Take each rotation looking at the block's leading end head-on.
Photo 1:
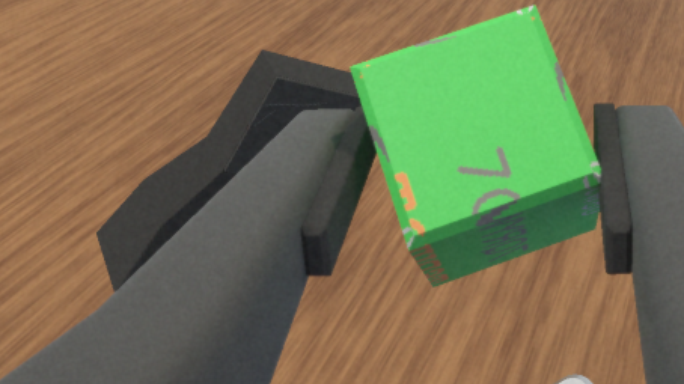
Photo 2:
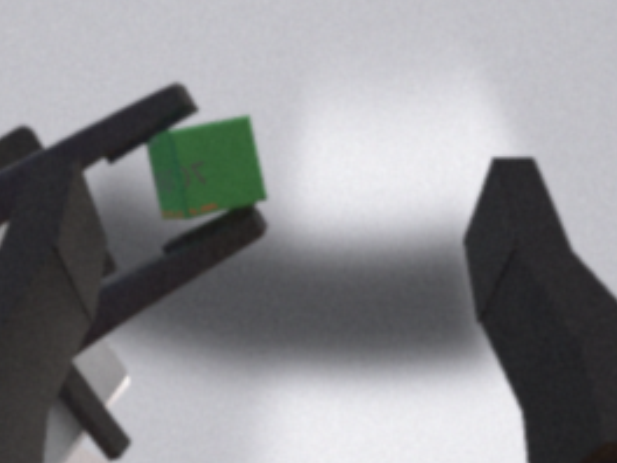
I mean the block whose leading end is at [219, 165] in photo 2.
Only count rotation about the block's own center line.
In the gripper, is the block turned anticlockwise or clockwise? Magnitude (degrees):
20° clockwise
